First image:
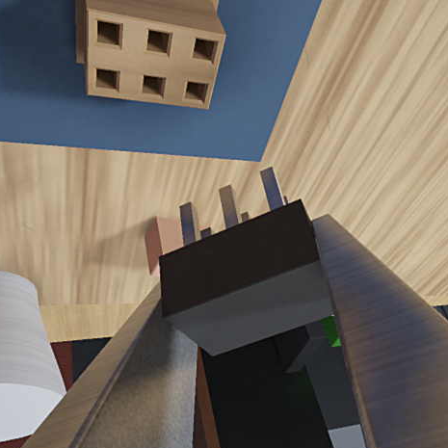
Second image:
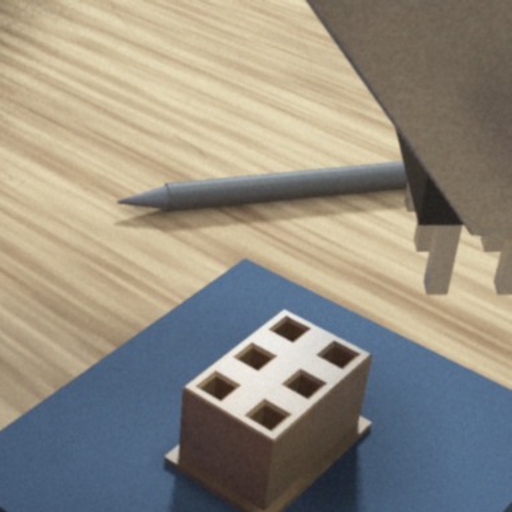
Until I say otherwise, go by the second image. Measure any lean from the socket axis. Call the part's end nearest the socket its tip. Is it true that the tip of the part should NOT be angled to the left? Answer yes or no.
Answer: no
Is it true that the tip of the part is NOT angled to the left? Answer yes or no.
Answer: yes
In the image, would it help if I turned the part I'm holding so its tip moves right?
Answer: No
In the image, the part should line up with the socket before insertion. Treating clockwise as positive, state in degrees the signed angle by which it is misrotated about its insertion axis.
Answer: -39°
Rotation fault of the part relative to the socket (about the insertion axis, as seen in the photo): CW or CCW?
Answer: CCW
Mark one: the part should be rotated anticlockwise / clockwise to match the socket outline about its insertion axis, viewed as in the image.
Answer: clockwise
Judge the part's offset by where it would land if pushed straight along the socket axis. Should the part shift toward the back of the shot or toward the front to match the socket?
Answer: Toward the front
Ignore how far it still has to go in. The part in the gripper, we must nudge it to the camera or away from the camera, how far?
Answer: To the camera, 10.3 mm.
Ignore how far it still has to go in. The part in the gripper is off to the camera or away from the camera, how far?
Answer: Away from the camera, 10.3 mm.
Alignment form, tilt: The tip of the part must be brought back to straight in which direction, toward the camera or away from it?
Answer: The tip must be brought back 4° toward the camera.
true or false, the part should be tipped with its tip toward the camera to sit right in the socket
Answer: true
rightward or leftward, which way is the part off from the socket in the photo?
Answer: rightward
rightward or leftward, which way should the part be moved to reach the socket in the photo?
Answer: leftward
